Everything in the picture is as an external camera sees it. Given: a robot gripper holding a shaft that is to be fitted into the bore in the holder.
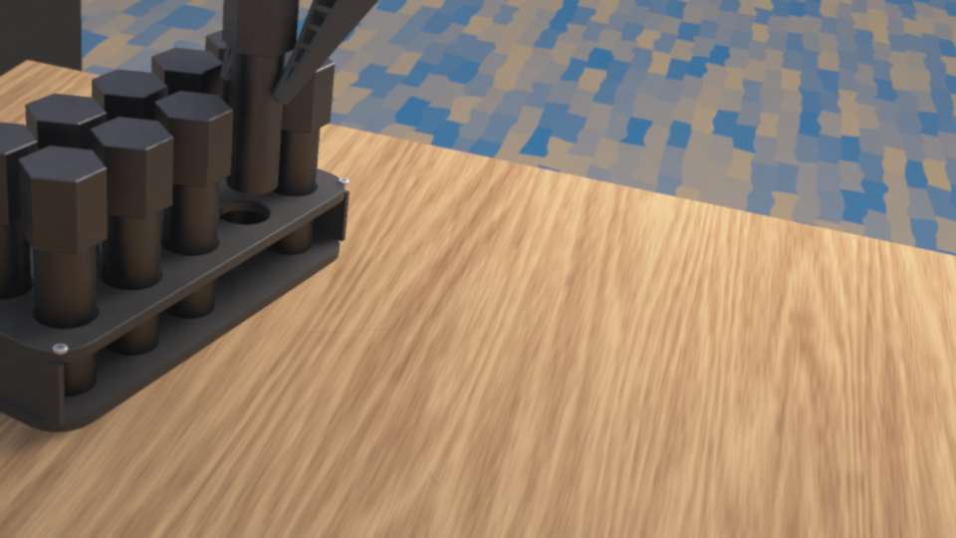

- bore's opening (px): [243, 212]
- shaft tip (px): [252, 182]
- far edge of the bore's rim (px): [244, 200]
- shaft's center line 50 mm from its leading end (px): [256, 86]
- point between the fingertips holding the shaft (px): [253, 91]
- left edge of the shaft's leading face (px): [226, 181]
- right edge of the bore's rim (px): [269, 213]
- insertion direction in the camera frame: [-0.13, 0.87, 0.48]
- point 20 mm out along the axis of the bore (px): [245, 175]
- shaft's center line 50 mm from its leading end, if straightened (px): [256, 86]
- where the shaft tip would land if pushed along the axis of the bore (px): [250, 209]
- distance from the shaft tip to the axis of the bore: 4.4 mm
